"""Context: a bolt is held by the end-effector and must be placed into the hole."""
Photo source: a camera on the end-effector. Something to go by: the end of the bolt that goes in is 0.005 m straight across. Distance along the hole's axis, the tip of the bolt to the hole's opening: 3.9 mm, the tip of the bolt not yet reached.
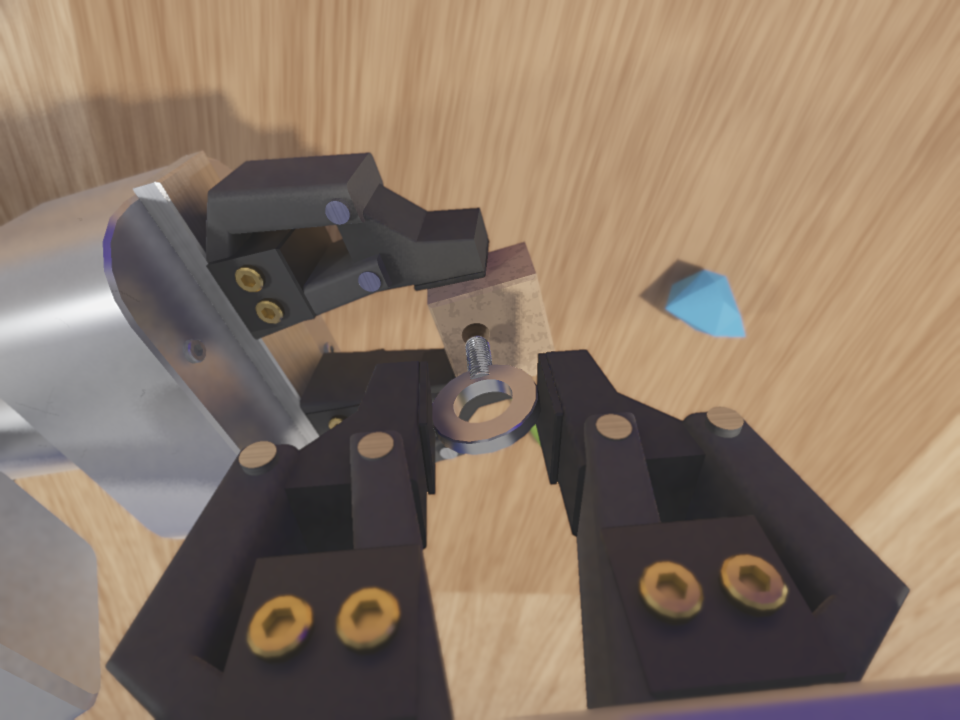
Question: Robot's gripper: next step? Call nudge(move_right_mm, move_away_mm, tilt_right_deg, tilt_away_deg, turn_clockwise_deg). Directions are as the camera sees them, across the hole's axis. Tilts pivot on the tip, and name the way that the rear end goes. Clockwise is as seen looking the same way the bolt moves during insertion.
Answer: nudge(0.0, 0.0, 0, 0, 0)

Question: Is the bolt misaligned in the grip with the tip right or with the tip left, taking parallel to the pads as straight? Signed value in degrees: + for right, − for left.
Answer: 0
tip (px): (477, 345)
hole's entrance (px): (475, 334)
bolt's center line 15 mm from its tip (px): (483, 393)
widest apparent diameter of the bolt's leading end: 24 px
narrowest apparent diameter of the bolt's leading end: 19 px
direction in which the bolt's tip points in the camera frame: [-0.08, -0.59, 0.80]
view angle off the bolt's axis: 35°
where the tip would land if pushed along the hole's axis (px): (475, 334)
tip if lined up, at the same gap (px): (477, 345)
